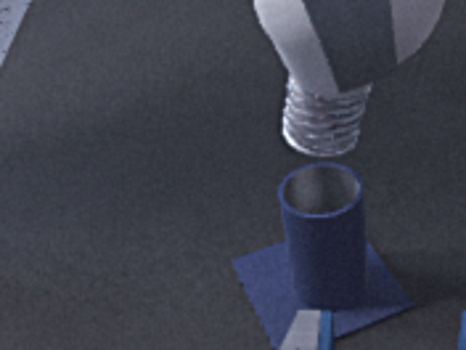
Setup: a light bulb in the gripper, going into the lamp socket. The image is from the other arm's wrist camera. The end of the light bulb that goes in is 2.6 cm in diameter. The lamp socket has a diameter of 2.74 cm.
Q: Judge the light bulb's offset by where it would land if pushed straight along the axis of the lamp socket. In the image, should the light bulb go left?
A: Yes
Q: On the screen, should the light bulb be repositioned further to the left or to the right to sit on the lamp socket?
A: It should be repositioned further to the left.
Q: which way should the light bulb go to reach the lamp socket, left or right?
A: left
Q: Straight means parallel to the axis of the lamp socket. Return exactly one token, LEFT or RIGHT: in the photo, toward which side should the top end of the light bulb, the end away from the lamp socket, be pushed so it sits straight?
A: LEFT
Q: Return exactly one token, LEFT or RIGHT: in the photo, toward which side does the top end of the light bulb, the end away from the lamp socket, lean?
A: RIGHT
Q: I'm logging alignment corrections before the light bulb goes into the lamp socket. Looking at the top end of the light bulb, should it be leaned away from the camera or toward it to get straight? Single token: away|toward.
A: away
